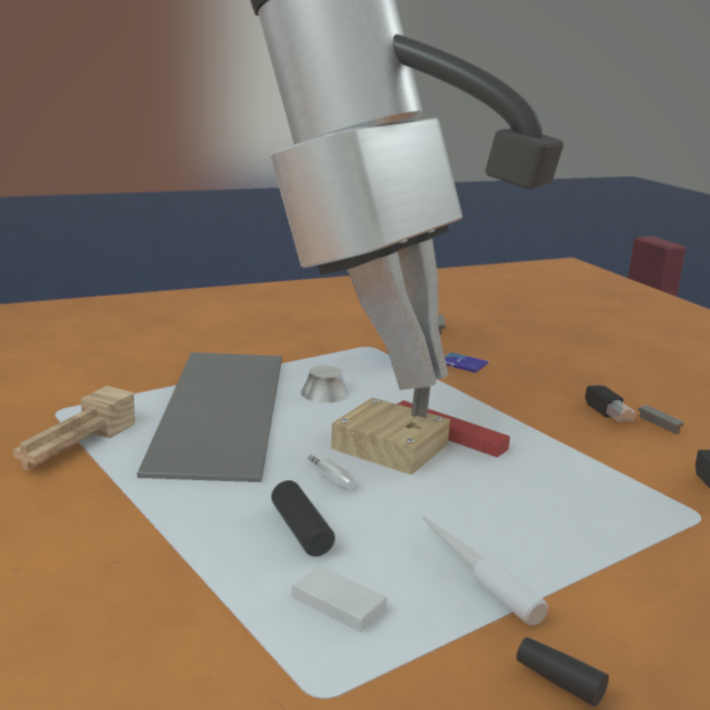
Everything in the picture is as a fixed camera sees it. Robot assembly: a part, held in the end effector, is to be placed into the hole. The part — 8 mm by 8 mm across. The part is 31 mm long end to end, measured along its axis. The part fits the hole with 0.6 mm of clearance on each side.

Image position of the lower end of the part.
(420, 416)
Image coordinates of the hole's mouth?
(414, 426)
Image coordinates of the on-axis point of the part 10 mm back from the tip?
(421, 400)
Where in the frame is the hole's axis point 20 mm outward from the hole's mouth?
(417, 395)
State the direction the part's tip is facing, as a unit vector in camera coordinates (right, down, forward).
[-0.08, 0.93, 0.37]
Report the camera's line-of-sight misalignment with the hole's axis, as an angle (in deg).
64.9
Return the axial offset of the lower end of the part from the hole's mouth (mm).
4.2
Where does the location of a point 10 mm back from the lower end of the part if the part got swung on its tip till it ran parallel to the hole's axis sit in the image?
(421, 400)
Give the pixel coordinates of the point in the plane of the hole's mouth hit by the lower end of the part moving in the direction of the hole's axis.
(419, 422)
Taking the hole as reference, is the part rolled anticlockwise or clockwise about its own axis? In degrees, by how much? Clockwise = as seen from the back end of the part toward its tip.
Hard to tell from this view: somewhere between 27.0° clockwise and 9.0° anticlockwise. I'd look again from closer, or from another side.
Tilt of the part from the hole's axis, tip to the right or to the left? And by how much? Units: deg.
1.6° left
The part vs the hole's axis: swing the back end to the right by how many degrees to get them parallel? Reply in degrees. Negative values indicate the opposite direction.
-1.6
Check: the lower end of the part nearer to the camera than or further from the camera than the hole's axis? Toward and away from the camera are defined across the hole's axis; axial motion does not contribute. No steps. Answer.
further
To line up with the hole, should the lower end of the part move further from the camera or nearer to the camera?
nearer
